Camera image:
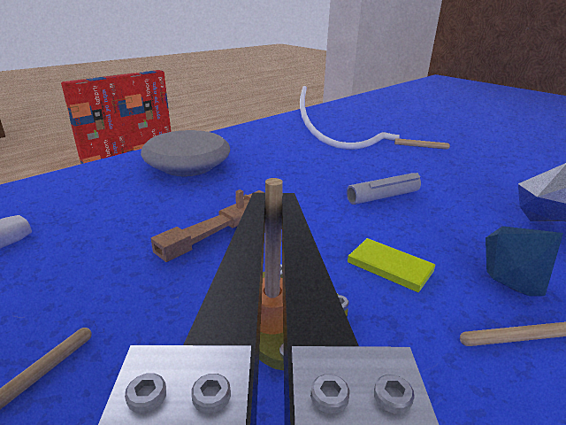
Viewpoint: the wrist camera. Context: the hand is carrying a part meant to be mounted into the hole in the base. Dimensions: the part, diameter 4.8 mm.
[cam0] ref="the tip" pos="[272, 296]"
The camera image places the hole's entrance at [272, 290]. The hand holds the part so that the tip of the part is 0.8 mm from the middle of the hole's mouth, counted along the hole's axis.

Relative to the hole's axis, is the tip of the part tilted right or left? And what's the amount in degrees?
0°

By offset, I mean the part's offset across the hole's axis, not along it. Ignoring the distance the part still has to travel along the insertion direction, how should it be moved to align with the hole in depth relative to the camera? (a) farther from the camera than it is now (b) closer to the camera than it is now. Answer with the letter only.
a

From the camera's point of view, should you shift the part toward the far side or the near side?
The far side

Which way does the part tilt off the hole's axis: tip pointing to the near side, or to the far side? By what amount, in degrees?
0°
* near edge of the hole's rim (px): [272, 296]
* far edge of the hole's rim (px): [272, 284]
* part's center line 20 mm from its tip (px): [273, 245]
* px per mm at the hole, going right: 3.0
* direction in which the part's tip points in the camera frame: [-0.02, 0.87, 0.49]
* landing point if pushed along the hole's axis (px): [272, 298]
